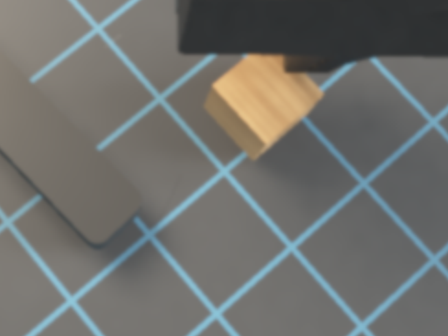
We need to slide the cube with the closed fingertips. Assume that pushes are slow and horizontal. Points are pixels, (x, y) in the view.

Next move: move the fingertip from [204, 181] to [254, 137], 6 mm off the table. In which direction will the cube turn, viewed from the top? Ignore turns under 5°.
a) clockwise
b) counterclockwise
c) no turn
b
